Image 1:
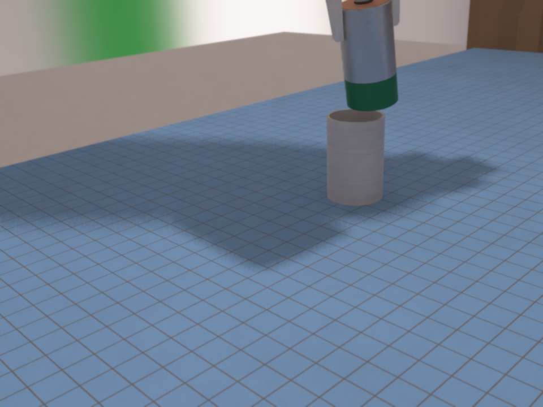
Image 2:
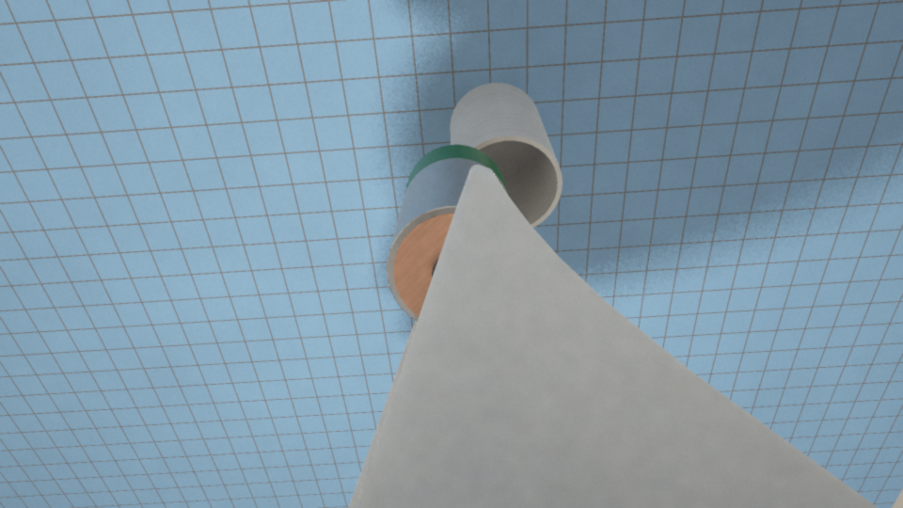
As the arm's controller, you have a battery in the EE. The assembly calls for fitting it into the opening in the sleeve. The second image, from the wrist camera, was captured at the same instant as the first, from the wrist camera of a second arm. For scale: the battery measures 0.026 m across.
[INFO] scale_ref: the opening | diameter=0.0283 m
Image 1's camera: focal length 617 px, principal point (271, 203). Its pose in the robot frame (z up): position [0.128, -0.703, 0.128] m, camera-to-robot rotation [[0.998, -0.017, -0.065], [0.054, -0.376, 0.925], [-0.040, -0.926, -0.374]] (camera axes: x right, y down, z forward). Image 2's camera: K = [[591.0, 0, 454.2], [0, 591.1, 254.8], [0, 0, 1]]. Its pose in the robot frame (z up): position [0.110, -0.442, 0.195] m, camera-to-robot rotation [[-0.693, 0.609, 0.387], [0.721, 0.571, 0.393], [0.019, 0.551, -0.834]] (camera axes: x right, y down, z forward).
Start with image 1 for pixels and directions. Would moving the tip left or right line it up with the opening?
left
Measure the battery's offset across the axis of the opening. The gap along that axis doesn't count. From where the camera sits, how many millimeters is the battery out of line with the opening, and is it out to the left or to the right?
9 mm, to the right
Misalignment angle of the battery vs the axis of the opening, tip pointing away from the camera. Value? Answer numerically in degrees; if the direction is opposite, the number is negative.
8.5
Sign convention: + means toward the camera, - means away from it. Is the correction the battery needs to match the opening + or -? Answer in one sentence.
The correction is -.
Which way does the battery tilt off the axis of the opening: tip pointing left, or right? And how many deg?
right, 6.0°
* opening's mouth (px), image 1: (355, 115)
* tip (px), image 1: (372, 101)
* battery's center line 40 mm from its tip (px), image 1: (365, 23)
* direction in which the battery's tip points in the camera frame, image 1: [0.16, 0.86, 0.49]
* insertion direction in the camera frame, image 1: [0.04, 0.93, 0.37]
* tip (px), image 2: (456, 193)
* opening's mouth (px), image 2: (507, 187)
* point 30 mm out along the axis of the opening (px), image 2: (518, 245)
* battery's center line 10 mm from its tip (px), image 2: (456, 205)
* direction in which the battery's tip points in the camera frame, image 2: [0.00, -0.39, 0.92]
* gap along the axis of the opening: 10 mm
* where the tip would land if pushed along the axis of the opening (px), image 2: (455, 176)
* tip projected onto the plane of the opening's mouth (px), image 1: (372, 121)
